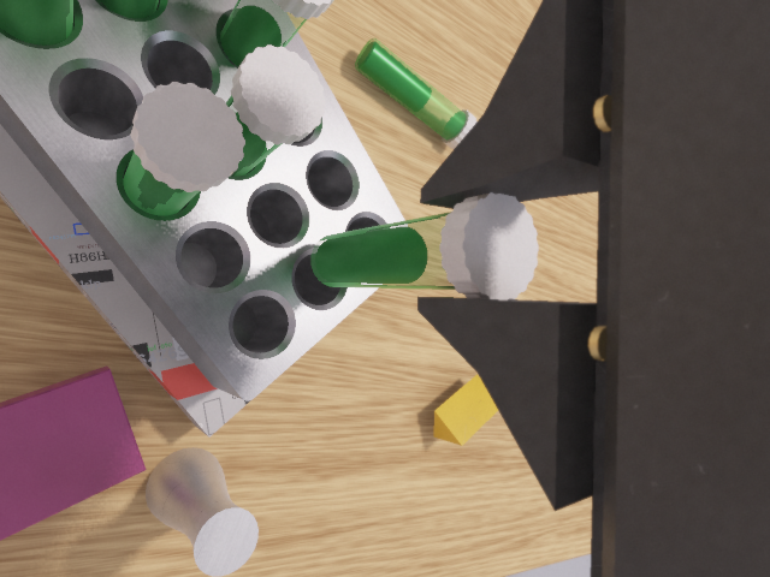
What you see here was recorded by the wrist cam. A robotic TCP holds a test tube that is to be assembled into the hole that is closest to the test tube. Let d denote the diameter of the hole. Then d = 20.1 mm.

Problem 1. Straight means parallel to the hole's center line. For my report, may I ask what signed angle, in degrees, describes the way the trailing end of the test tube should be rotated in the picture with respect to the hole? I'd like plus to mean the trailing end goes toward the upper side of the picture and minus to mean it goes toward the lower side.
+4°

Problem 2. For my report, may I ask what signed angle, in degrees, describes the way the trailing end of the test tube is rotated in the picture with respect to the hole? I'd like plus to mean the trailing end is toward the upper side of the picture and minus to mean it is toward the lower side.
-4°

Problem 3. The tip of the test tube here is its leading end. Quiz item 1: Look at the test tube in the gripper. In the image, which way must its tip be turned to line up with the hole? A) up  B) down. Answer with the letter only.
B

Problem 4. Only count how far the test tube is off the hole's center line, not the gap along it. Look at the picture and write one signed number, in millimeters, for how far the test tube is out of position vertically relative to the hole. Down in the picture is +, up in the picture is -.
-5.6 mm

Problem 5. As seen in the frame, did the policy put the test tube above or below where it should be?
Above

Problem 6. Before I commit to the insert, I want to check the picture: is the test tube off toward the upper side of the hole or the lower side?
It's off toward the upper side in the picture.

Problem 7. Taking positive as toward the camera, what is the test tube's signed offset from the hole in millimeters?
-2.2 mm

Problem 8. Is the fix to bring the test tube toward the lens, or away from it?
Toward the lens, 2.2 mm.

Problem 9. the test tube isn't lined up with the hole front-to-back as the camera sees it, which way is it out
back, away from the camera

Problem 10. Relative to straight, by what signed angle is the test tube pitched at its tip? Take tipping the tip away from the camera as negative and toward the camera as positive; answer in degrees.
-3°

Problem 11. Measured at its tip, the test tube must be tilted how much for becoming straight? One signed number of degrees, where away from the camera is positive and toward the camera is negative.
-3°
